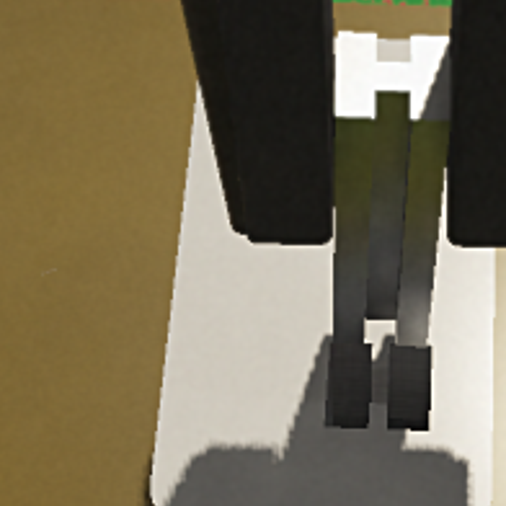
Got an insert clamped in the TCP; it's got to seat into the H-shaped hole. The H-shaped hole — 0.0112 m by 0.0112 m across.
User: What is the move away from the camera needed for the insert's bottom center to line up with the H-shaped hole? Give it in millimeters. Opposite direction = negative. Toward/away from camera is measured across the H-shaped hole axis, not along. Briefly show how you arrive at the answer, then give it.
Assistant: Bottom at [380, 307], H-shaped hole at [379, 385]
Gap along the axis ≈ 5.1 mm
Pushed straight in, it lands at [380, 340]
Its miss has a component of 45.2 px farther from the camera
Scale that way ≈ 7.55 px/mm
Offset = 45.2 / 7.55 = 6.0 mm
=> -6.0
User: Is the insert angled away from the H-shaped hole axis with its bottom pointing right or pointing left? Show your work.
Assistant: Bottom at [380, 307]
20 mm back along its center line: [389, 150]
If it were straight, that would be at [380, 153]
The difference has a component of 8.8 px right
At about 10.93 px/mm, that's 8.8 / 10.93 = 0.8 mm
Its top leans asin(0.8 / 20) = 2° that way, so its bottom points left
=> left
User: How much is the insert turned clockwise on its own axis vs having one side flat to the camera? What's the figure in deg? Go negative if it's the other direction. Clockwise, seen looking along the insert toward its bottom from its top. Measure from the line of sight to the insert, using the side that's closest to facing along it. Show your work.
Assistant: Across its bottom, its midline runs from [333, 305] to [426, 309]
Square to the camera, that would run from [333, 304] to [426, 311]
So it's rolled about 2° counterclockwise
=> -2
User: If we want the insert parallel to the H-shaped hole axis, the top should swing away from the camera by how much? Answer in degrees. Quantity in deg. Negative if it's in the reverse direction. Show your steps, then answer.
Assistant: If it were straight, the insert would be seen about 41° from end-on
It's seen about 42° from end-on
Its top leans 42 - 41 = 1° farther from the camera, so its bottom points closer to the camera
=> -1
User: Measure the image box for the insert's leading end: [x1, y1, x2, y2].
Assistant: [332, 269, 426, 346]
